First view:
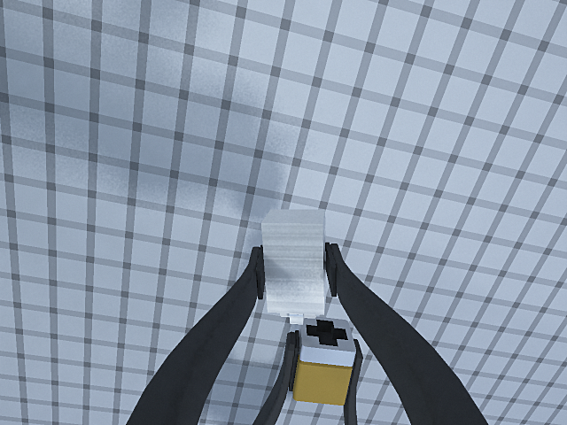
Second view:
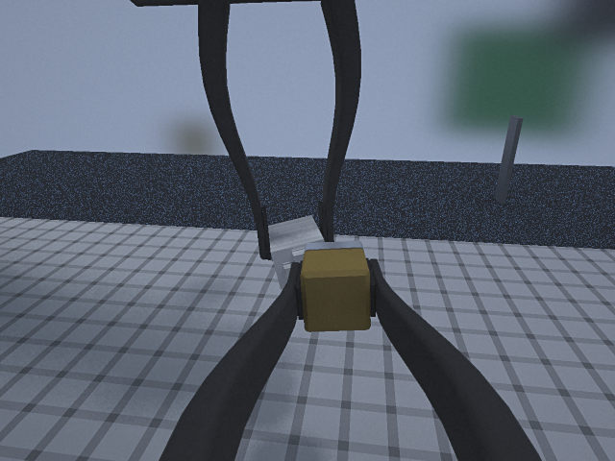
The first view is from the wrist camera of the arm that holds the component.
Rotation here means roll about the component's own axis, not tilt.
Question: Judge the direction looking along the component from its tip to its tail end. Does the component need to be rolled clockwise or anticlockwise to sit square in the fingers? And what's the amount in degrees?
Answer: 8° clockwise

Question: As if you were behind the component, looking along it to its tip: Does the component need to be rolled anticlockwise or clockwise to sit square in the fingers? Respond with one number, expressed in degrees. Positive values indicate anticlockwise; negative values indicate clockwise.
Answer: 8
